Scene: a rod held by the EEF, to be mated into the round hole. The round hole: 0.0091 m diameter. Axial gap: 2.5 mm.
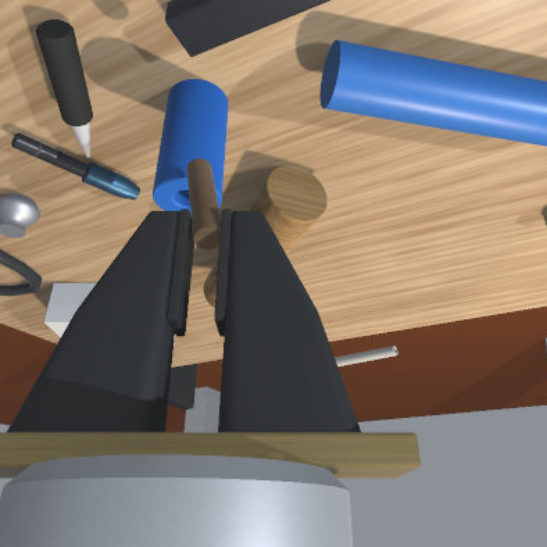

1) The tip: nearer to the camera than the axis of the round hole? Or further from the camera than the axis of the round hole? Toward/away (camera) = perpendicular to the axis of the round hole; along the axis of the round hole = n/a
Nearer
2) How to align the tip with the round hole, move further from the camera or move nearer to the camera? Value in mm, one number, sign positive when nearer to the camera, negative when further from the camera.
-19.9
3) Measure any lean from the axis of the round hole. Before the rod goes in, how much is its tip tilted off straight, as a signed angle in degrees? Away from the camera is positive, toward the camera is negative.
+20°
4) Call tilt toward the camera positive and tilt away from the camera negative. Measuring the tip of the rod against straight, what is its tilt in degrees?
-20°
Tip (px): [199, 169]
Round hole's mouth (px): [187, 199]
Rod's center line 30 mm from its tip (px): [208, 233]
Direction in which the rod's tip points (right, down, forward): [-0.19, -0.66, 0.73]
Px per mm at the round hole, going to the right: 3.1
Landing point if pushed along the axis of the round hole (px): [199, 162]
